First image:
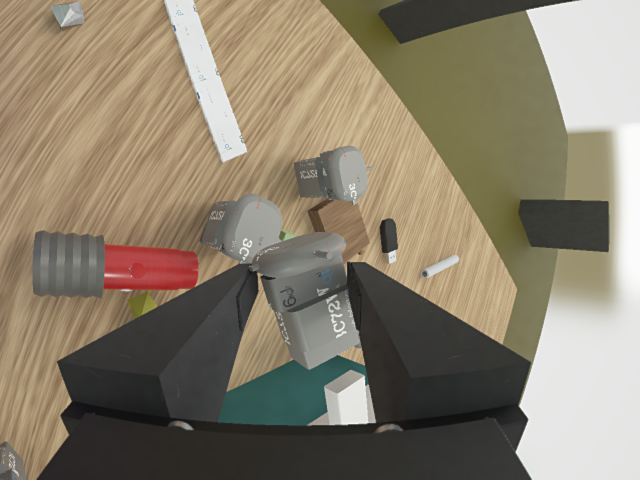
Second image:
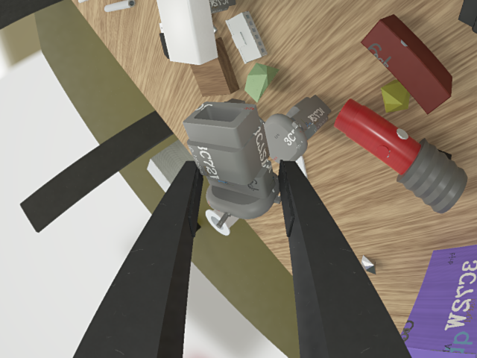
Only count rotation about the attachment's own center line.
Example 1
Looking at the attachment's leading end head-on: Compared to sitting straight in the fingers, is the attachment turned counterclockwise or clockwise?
clockwise
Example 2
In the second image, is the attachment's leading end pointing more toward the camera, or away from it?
toward
